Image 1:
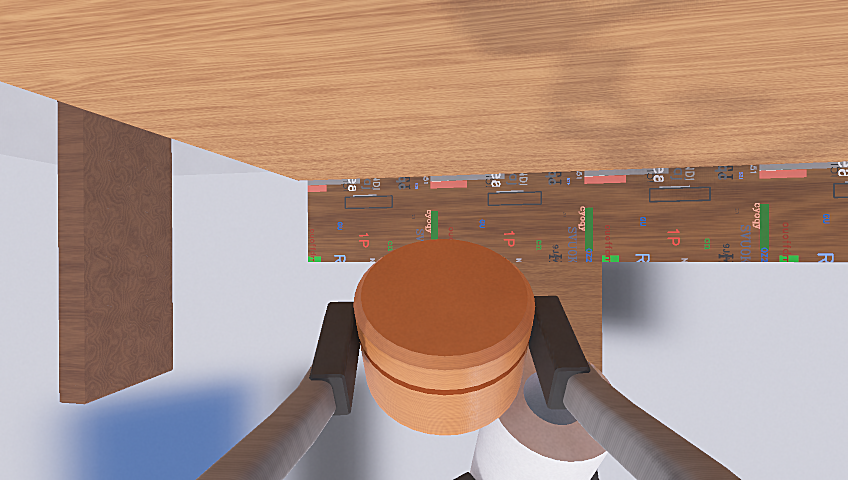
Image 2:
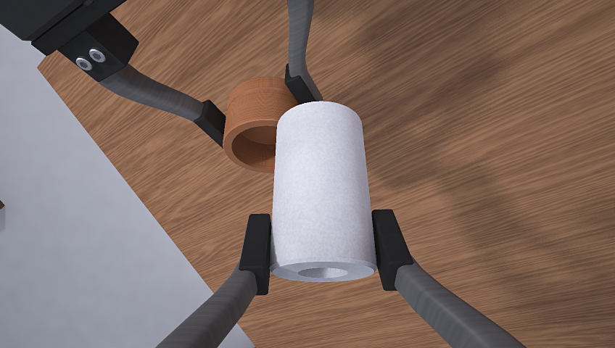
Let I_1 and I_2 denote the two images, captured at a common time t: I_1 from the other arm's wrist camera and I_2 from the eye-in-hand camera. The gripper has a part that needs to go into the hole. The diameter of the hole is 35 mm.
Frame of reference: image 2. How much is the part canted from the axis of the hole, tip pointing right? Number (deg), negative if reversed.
2

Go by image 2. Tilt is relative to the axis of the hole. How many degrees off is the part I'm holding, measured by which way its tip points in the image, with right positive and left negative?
2°

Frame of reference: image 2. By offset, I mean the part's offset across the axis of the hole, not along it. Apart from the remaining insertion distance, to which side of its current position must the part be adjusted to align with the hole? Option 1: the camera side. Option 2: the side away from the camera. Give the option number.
2

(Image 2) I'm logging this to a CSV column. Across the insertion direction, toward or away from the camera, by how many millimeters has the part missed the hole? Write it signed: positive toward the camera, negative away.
21.2

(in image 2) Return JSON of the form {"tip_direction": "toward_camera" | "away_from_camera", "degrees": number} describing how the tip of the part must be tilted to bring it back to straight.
{"tip_direction": "away_from_camera", "degrees": 3}

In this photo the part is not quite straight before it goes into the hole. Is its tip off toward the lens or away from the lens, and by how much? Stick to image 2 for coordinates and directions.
Toward the lens, 3°
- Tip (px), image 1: x=554, y=396
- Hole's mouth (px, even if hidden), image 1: x=442, y=361
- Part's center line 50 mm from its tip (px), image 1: x=521, y=475
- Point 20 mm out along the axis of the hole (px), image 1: x=442, y=401
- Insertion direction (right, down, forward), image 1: [-0.03, -0.79, -0.62]
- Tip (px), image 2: x=319, y=130
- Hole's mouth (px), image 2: x=268, y=149
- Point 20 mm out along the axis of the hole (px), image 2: x=267, y=186
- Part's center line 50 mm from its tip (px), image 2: x=322, y=251
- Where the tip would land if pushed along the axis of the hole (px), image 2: x=318, y=119
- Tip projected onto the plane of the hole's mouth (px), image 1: x=557, y=383

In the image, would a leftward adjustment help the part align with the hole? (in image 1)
Yes

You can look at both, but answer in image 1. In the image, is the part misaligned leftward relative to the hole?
No
